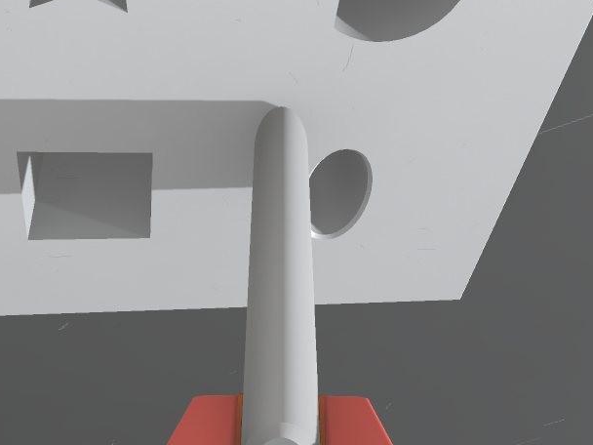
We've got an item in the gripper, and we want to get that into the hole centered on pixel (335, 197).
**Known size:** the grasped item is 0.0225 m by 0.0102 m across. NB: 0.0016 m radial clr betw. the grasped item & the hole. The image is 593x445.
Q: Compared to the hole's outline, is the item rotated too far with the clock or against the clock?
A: against
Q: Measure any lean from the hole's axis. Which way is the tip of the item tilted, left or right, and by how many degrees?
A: Right, 7 degrees
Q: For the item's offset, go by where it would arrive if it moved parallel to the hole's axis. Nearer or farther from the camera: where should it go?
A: farther
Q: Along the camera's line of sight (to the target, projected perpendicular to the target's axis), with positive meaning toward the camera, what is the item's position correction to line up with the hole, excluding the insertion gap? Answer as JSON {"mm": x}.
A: {"mm": -17.7}
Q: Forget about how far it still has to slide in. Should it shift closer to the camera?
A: No
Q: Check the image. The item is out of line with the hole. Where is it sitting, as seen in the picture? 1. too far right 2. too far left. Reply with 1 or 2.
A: 2
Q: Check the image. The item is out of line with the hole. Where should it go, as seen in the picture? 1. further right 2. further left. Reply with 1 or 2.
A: 1
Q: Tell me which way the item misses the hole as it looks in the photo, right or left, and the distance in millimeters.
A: Left, 8.5 millimeters
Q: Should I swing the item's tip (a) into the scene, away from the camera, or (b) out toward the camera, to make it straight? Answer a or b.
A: b
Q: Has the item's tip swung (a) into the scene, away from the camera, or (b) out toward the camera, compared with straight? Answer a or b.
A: a
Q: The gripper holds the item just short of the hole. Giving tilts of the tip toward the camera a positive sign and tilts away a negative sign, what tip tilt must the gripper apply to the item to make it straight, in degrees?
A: +2°
